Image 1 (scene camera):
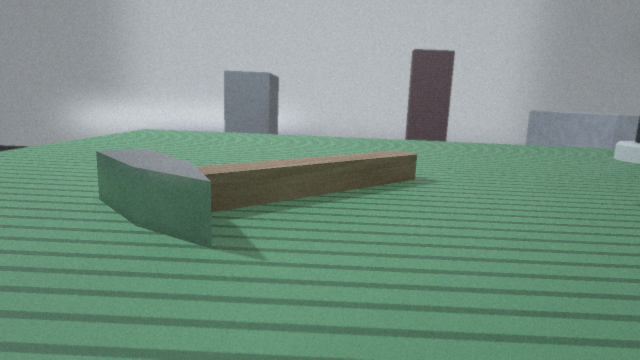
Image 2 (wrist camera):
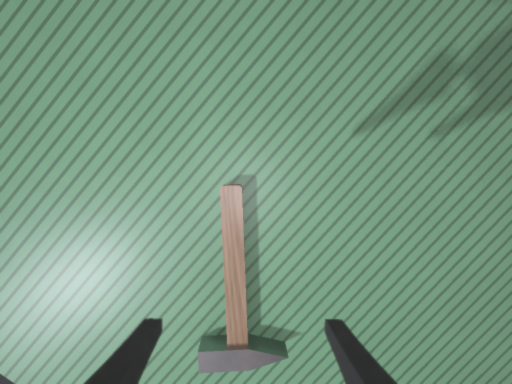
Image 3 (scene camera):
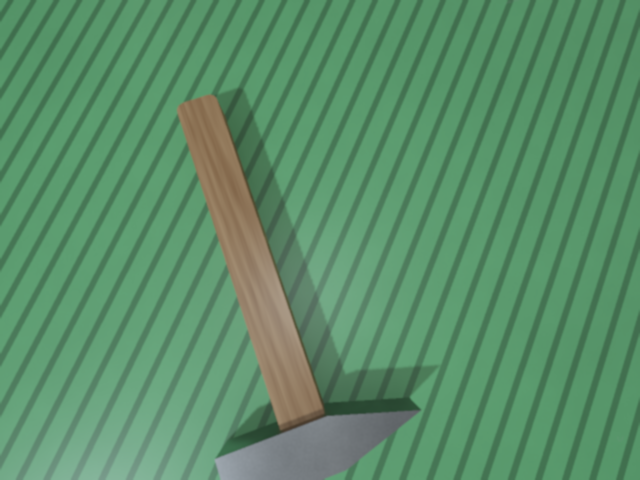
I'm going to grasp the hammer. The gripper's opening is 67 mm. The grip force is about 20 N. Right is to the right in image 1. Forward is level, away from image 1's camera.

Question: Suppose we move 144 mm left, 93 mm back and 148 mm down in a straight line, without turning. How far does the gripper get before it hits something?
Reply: All the way
